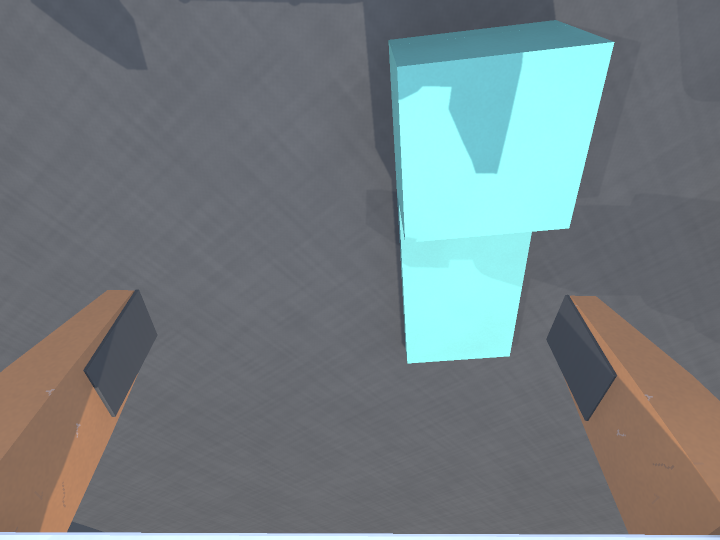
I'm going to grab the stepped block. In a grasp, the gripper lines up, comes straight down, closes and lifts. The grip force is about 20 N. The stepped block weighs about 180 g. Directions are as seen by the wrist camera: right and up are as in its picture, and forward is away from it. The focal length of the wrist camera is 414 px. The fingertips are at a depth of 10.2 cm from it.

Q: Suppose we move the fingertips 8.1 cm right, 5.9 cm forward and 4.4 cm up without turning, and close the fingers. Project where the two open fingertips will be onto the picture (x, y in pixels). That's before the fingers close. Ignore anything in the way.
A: (435, 182) and (690, 186)

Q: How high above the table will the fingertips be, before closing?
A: 1.7 cm

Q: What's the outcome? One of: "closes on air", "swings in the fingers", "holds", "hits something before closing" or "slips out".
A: hits something before closing
